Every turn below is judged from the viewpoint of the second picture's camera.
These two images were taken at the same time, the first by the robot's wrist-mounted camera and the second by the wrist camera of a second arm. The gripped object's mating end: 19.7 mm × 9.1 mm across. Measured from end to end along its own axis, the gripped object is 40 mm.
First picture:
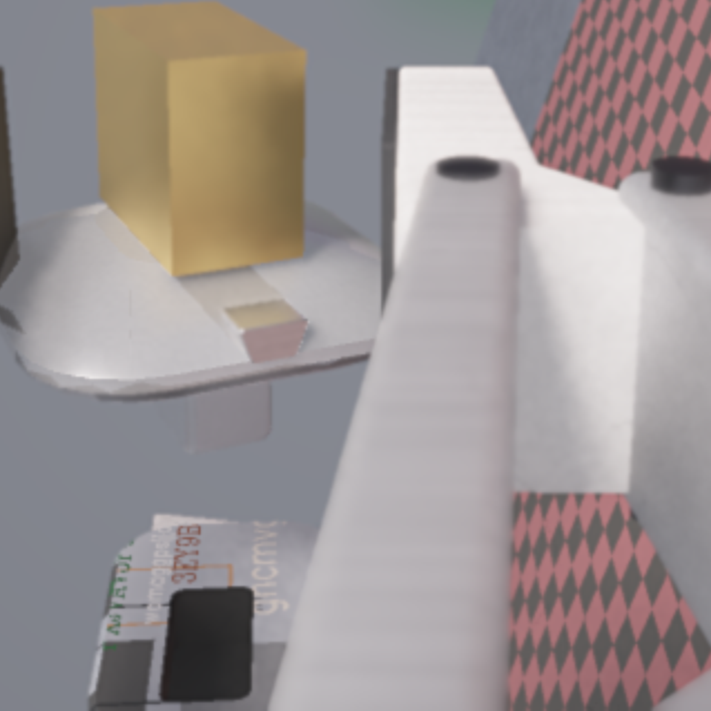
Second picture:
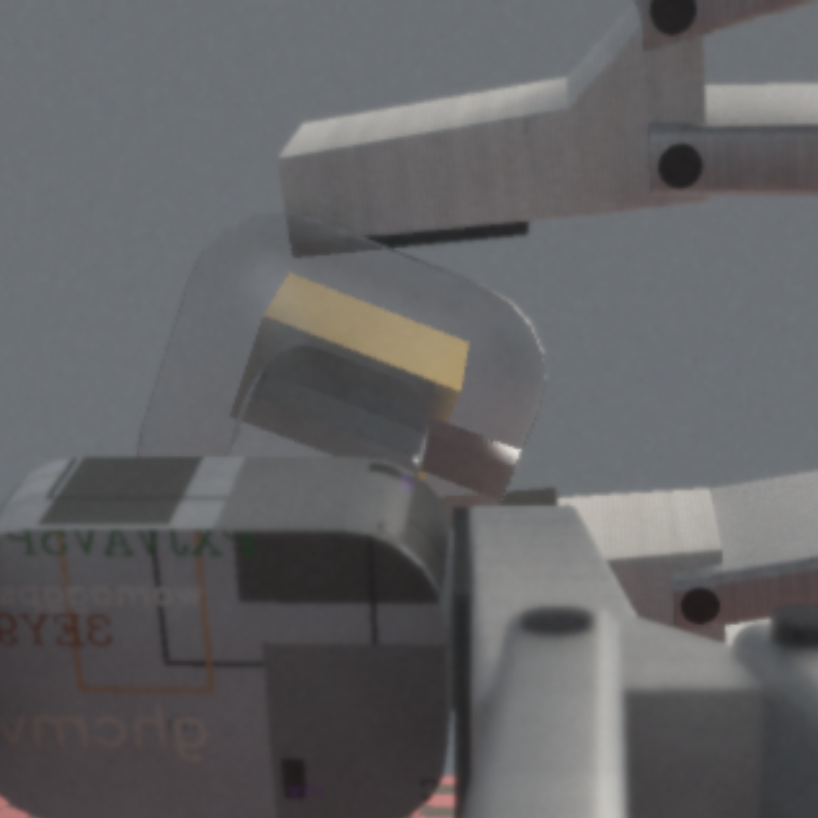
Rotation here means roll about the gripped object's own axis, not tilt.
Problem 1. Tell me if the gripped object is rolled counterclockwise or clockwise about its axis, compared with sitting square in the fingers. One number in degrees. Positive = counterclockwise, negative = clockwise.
-27.2
